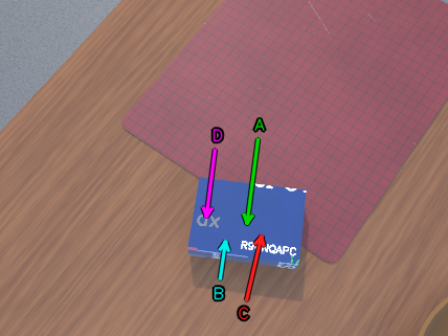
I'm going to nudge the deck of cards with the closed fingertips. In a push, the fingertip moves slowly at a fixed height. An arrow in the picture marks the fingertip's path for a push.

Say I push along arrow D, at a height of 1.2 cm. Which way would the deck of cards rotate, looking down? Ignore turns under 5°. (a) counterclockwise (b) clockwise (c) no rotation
a
